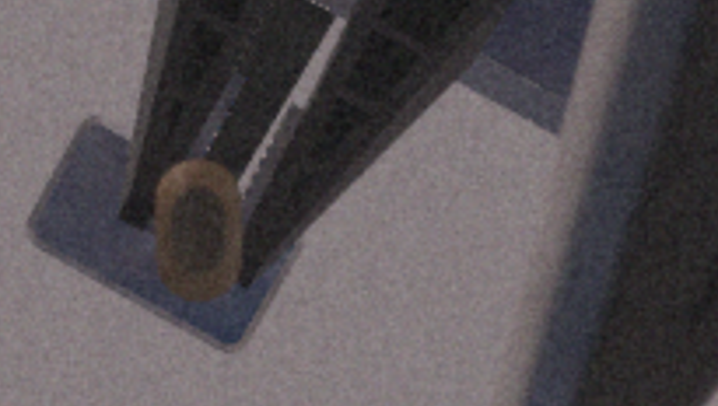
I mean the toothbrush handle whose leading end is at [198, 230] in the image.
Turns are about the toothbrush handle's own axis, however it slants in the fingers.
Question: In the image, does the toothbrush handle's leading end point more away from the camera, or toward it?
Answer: Toward
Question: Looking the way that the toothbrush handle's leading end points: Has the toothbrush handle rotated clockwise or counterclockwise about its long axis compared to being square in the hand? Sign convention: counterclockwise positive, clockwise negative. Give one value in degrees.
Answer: -30
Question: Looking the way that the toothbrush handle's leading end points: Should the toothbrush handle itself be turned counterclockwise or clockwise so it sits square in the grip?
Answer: Counterclockwise
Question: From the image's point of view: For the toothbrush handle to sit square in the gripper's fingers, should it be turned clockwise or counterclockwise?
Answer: Clockwise
